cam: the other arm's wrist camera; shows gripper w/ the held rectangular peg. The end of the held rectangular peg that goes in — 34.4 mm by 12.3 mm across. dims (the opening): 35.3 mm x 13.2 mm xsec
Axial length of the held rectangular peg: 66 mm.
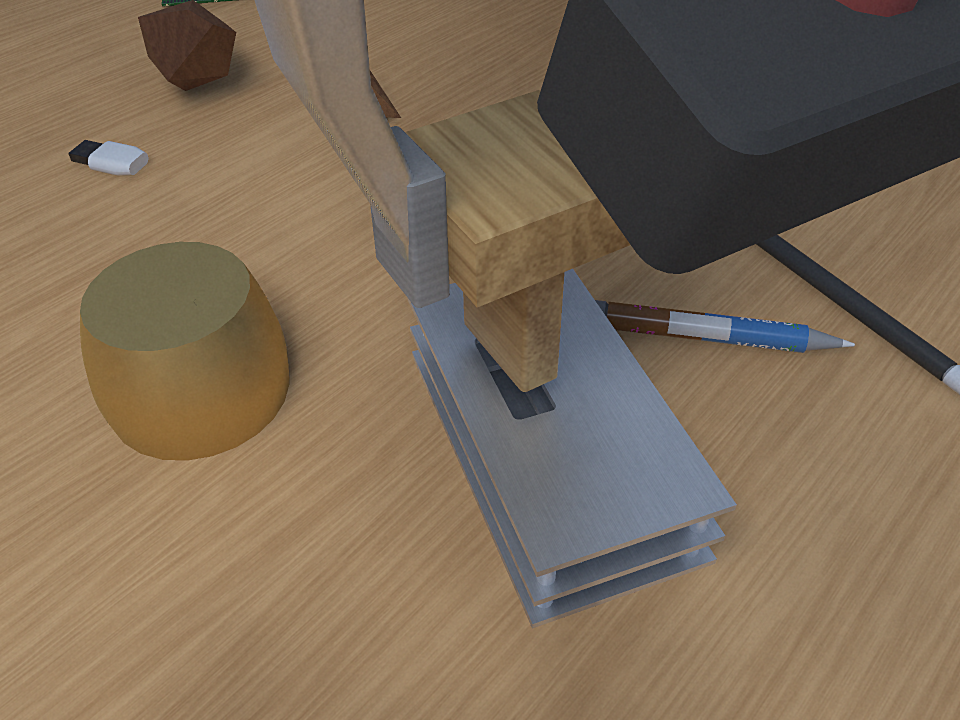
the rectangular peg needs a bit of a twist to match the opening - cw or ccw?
cw
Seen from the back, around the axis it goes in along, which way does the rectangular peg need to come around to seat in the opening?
Clockwise
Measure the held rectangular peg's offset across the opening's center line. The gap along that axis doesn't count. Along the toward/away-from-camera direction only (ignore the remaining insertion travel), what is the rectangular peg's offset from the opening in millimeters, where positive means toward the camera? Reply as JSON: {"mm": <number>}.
{"mm": -3.5}
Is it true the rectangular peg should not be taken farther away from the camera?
Yes
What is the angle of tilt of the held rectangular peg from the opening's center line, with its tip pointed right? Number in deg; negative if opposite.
0.9
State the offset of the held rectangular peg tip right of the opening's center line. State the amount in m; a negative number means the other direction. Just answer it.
-0.0015
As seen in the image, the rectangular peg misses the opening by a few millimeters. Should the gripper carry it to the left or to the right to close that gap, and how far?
To the right, 1.5 mm
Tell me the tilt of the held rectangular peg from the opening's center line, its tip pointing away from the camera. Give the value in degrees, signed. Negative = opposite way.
-0.1
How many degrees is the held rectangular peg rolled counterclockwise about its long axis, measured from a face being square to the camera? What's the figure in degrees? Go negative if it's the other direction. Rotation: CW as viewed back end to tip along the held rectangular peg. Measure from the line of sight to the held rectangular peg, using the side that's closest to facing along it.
32.2
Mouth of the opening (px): x=513, y=372
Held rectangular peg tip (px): x=509, y=348
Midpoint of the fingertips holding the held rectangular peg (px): x=510, y=239
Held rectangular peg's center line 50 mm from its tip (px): x=510, y=209
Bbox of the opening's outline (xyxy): [472, 328, 558, 421]
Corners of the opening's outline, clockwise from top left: x=472, y=339, x=512, y=328, x=558, y=408, x=515, y=421
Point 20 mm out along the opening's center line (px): x=515, y=323
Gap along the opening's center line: 0.0067 m
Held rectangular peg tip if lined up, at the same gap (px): x=514, y=356
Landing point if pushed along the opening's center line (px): x=508, y=363
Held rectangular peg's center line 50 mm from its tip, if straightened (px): x=513, y=209
